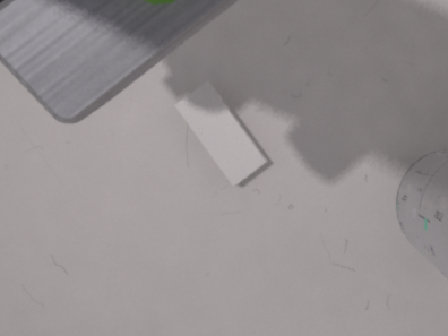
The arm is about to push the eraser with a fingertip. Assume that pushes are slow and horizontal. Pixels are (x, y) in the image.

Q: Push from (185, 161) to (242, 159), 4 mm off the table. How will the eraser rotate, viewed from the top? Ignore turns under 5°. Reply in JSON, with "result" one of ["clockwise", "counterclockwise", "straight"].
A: {"result": "counterclockwise"}
